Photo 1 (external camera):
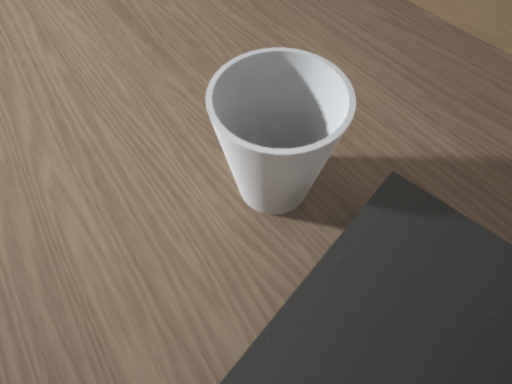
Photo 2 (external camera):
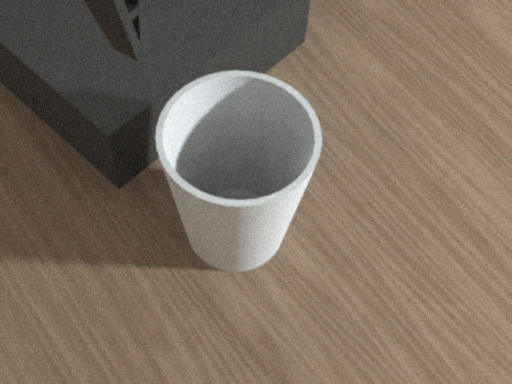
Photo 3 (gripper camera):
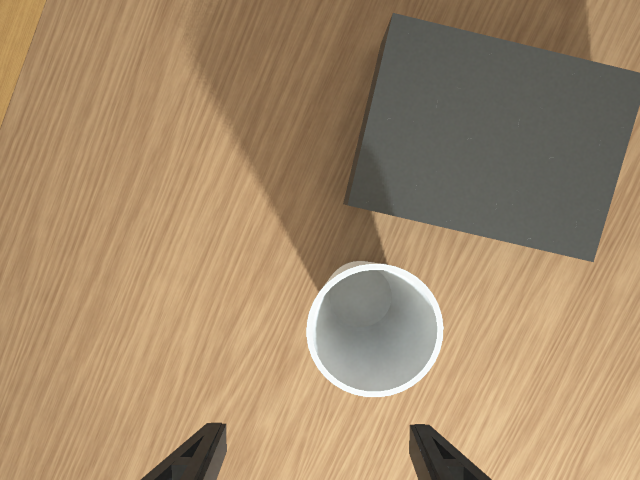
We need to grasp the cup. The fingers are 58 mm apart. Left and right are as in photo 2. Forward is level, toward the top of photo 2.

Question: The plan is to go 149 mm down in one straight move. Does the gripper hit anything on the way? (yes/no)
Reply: no
